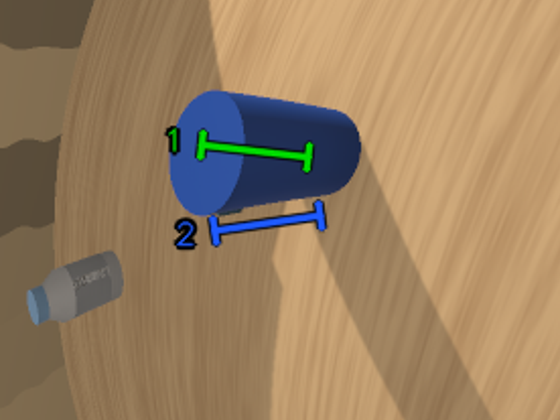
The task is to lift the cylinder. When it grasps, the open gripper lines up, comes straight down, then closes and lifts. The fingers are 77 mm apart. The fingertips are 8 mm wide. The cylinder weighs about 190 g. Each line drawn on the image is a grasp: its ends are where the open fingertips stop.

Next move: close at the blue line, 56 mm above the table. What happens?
The fingers miss it, and close on air.
